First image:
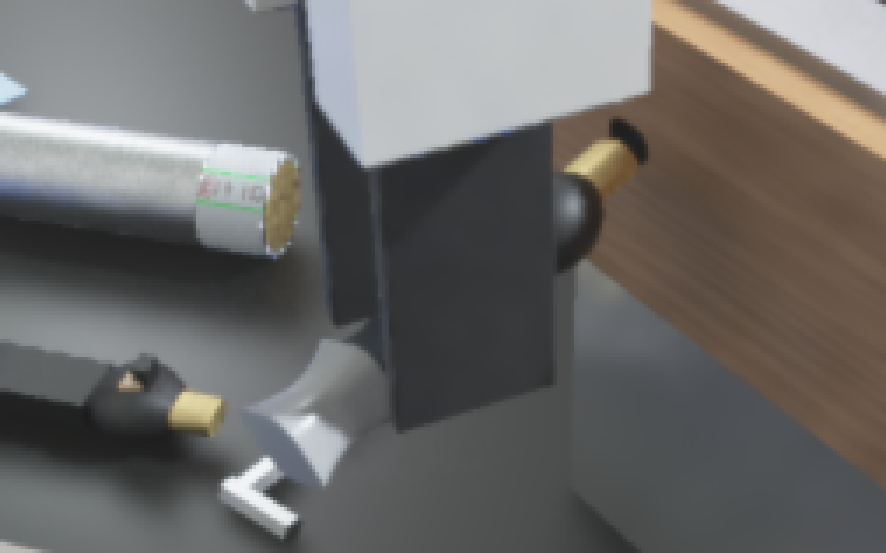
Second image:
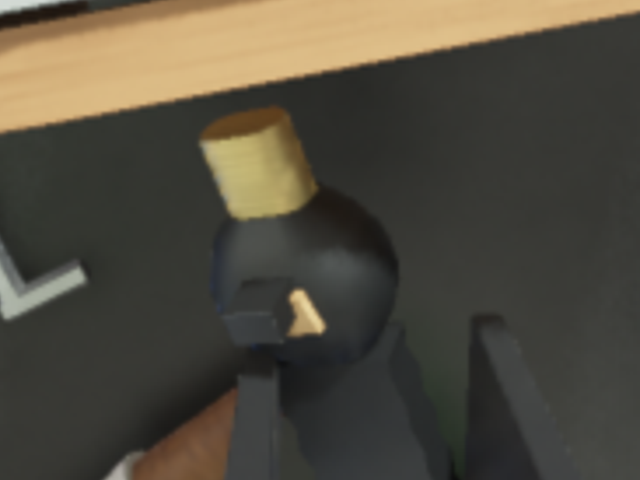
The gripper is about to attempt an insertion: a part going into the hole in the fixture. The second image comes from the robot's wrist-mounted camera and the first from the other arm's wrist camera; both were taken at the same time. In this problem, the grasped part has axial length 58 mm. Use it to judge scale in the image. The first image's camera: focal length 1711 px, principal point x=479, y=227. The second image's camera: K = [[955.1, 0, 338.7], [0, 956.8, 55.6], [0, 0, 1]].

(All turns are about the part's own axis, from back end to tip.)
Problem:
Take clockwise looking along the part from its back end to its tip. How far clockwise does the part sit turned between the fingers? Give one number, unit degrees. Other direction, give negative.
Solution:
-21
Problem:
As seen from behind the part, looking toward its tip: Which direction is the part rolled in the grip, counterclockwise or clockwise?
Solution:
counterclockwise
